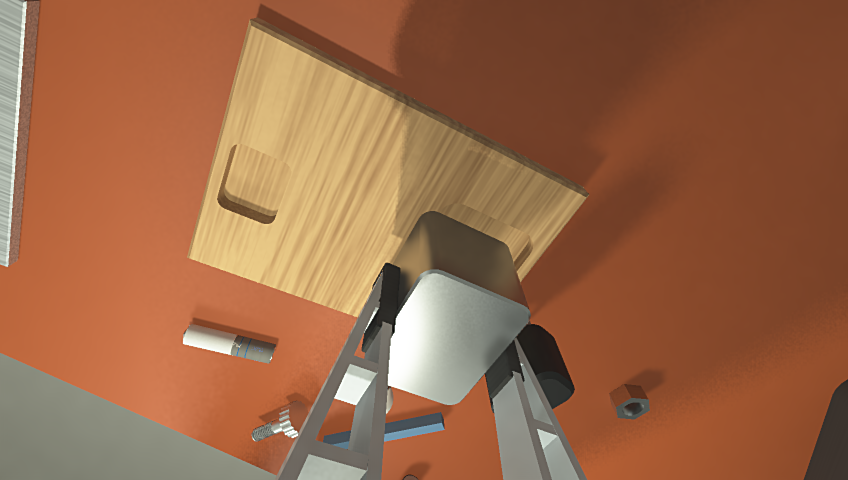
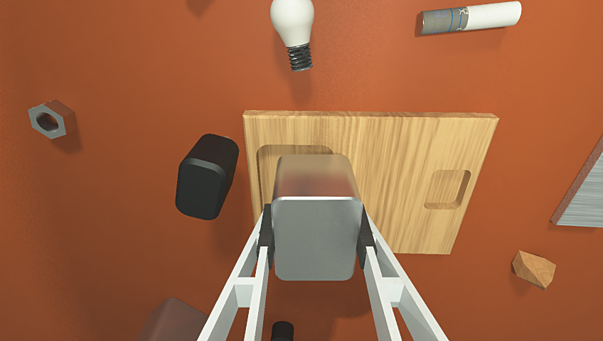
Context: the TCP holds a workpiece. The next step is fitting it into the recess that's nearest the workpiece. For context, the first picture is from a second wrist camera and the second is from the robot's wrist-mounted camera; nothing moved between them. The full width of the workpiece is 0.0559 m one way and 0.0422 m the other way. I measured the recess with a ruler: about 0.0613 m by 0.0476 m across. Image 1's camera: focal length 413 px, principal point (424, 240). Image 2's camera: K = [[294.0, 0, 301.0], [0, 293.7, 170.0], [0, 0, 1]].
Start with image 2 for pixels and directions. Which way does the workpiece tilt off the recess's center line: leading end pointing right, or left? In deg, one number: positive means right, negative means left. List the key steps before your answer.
Leading end at (312, 194)
30 mm back along its center line: (314, 226)
If it were straight, that would be at (312, 226)
The difference has a component of 1.9 px right
At about 1.89 px/mm, that's 1.9 / 1.89 = 1.0 mm
Its tail end leans asin(1.0 / 30) = 2° that way, so its leading end points left
=> -2
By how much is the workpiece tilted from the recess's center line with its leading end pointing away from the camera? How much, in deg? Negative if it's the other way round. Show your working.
Leading end at (312, 194)
30 mm back along its center line: (314, 226)
If it were straight, that would be at (312, 226)
The difference has a component of 0.0 px towards the camera
At about 1.44 px/mm, that's 0.0 / 1.44 = 0.0 mm
Its tail end leans asin(0.0 / 30) = 0° that way
=> 0
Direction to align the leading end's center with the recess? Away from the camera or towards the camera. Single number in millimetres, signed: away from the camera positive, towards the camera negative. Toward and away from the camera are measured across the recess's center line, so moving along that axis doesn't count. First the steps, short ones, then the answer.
Image 2: leading end at (312, 194), recess at (295, 187)
Image 1: leading end at (439, 275), recess at (460, 271)
Let g be the gap along the axis, d the offset away from image 2's camera, and s the offset to the right in image 2
s ≈ 11.2 mm
In image 2 it looks 3.0 mm out along the axis: 0.56 g + 0.83 d - 0.04 s = 3.0
In image 1 it looks 0.4 mm out along the axis: 0.6 g - 0.62 d - 0.52 s = 0.4
Solving: g = 8.6 mm, d = -1.7 mm
=> 1.7
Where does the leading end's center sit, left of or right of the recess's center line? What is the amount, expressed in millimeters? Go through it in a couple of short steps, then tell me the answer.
Leading end at (312, 194), recess at (295, 187)
Gap along the axis ≈ 8.6 mm
Pushed straight in, it lands at (312, 186)
Its miss has a component of 17.3 px right
Scale that way ≈ 1.55 px/mm
Offset = 17.3 / 1.55 = 11.2 mm
=> Right, 11.2 mm
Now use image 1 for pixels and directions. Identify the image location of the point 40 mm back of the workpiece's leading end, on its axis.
(442, 341)
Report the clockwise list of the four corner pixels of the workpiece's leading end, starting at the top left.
(426, 208), (511, 247), (449, 332), (372, 302)
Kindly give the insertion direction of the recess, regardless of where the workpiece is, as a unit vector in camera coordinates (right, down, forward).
[-0.03, -0.52, 0.85]
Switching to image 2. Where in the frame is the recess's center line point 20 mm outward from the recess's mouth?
(293, 206)
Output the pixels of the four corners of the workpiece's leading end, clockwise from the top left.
(278, 155), (349, 155), (342, 227), (281, 227)
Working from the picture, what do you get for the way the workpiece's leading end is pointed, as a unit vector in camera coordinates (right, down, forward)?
[0.00, -0.51, 0.86]
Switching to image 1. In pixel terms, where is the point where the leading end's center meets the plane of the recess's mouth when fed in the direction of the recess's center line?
(438, 264)
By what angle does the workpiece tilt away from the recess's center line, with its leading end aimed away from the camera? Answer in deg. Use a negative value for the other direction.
1
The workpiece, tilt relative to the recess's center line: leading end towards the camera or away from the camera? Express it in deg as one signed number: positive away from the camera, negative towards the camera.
1
